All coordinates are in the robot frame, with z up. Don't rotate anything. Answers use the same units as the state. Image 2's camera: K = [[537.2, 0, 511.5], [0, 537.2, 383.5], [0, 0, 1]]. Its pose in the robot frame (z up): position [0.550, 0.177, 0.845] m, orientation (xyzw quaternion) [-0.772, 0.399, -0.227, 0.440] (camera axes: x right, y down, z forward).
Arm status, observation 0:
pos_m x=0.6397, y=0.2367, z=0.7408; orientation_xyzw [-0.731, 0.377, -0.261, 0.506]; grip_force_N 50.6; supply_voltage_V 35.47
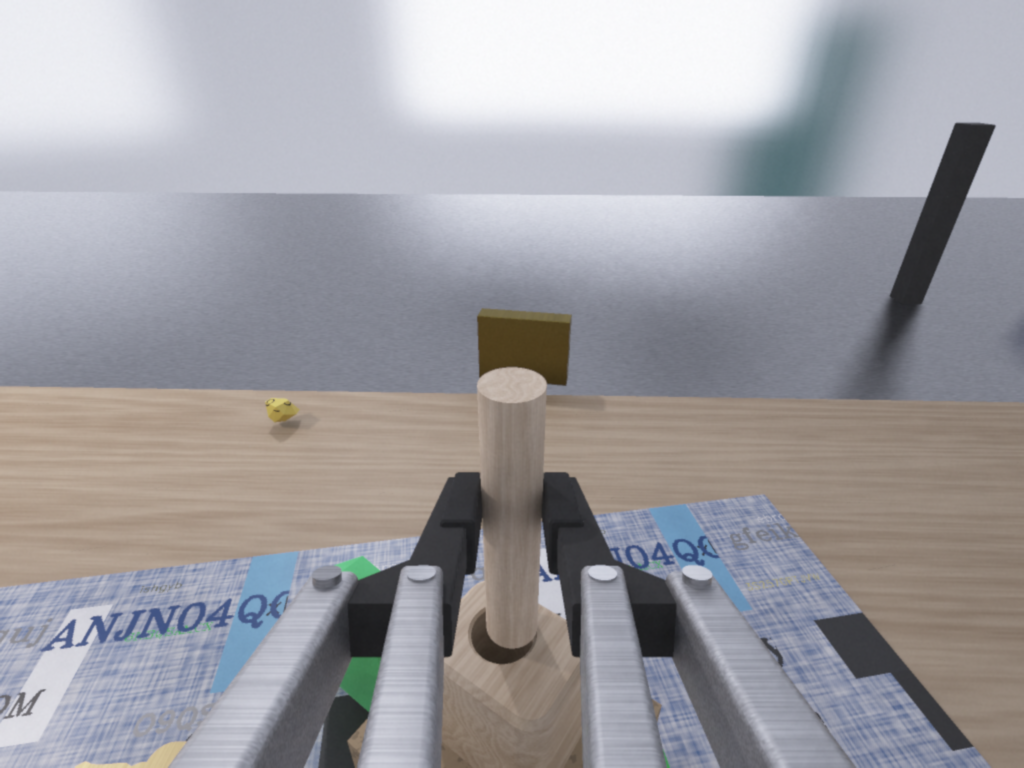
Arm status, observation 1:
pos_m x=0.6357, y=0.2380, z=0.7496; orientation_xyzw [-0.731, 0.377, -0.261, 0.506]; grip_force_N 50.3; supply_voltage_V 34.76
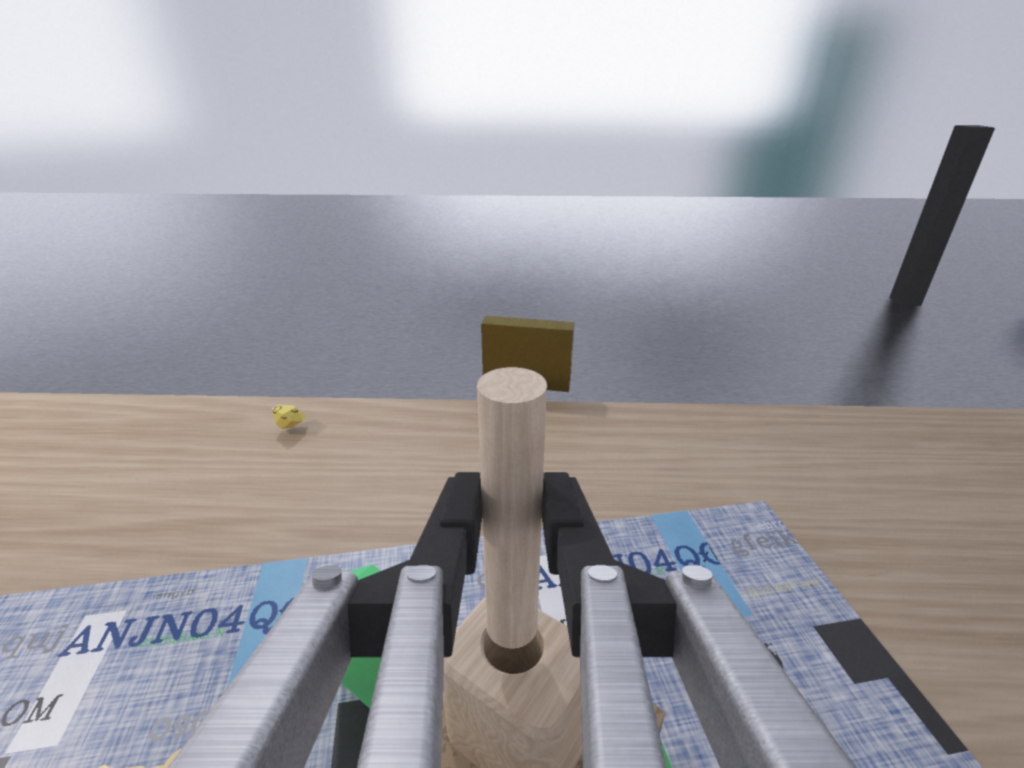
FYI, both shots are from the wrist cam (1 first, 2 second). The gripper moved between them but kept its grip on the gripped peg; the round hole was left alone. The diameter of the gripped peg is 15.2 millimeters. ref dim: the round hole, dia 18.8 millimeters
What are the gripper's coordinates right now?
x=0.6357, y=0.2380, z=0.7496
